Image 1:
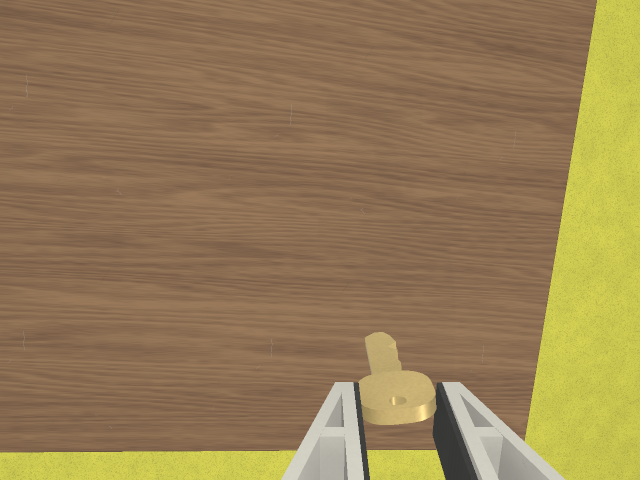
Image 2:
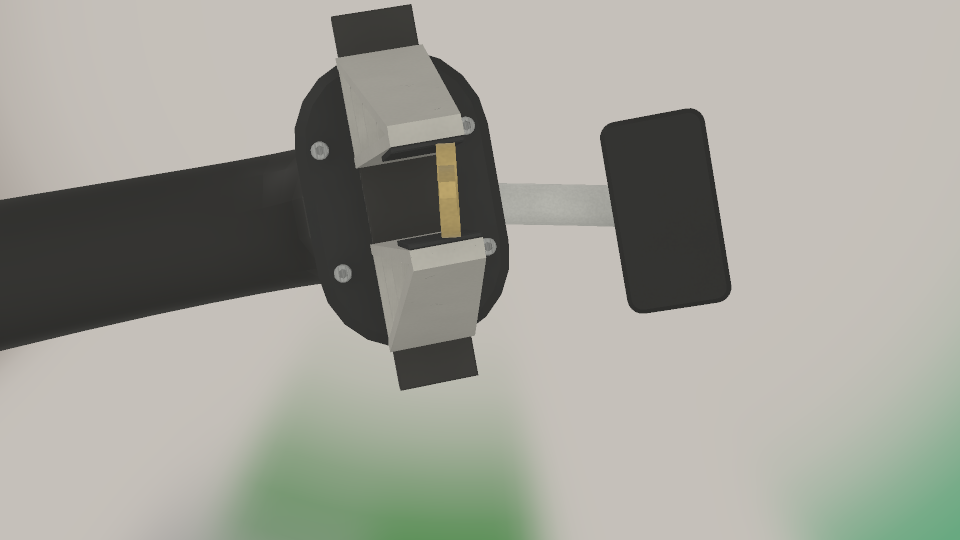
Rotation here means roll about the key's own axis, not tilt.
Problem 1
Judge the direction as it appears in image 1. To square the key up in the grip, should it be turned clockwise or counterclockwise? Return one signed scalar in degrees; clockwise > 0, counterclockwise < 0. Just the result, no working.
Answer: +6.5

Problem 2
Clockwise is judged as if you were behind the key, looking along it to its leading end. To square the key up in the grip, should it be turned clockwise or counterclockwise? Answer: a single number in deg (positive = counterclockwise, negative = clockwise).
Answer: -6.5

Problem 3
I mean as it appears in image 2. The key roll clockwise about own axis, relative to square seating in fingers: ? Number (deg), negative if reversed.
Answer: +6.5

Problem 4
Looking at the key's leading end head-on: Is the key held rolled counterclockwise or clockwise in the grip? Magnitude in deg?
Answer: 6.5 degrees clockwise
